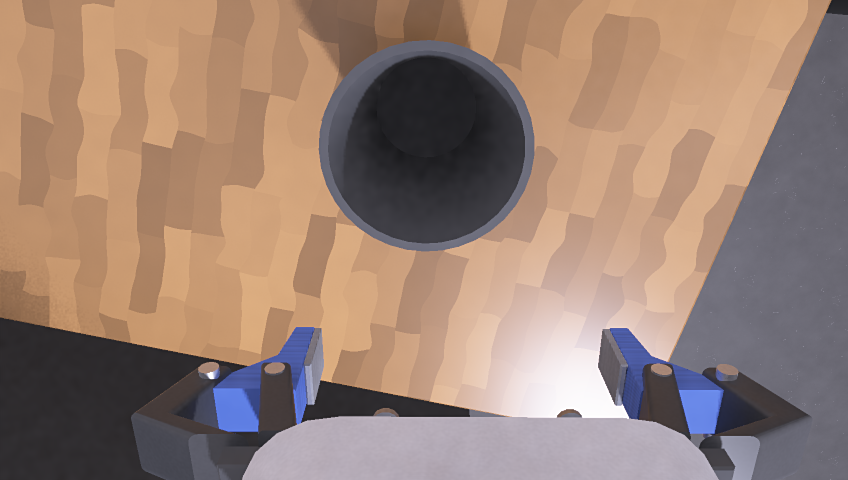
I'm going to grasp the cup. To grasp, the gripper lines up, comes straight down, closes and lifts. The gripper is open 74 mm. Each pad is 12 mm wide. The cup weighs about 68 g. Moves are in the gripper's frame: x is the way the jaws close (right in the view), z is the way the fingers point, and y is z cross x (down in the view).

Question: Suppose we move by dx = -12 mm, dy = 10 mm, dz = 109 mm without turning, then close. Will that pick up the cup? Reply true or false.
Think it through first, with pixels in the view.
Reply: Open fingertips: (334, 231) and (505, 231)
Their height above the table: 68 mm
Way in: clear.
The fingers overlap it by 21 mm from their tips.
They meet a corner or a slope.
That's too steep for friction to hold.
Answer: false

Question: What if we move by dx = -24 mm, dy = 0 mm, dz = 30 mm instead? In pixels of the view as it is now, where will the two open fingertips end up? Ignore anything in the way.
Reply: (262, 293) and (499, 294)

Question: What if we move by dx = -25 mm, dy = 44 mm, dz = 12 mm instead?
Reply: (255, 447) and (492, 448)

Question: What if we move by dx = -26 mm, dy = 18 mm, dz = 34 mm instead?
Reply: (261, 337) and (487, 338)

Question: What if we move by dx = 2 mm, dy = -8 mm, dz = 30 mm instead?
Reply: (341, 271) and (583, 272)
